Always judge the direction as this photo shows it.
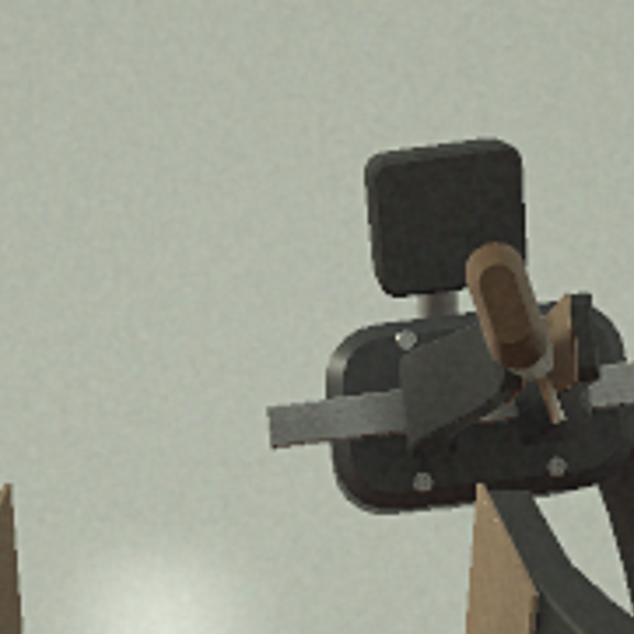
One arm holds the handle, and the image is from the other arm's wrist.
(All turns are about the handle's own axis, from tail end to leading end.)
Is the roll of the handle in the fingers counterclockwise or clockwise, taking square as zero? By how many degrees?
11.9 deg counterclockwise

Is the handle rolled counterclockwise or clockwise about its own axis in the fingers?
Counterclockwise
